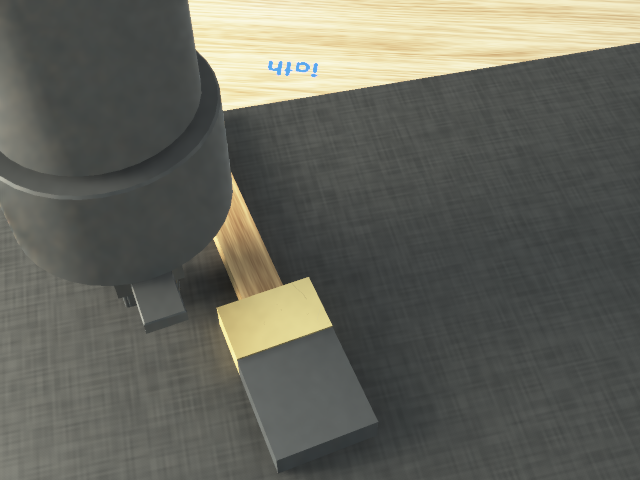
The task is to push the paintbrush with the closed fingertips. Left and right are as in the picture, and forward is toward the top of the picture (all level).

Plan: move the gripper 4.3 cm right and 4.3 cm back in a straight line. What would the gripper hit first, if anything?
The paintbrush
